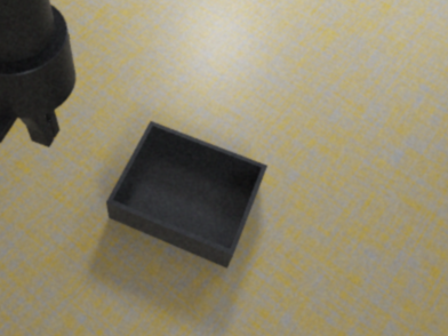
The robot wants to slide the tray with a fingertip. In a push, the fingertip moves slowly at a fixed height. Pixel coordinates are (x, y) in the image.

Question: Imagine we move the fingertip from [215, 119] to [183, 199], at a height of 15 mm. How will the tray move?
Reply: It slides along with almost no turn.
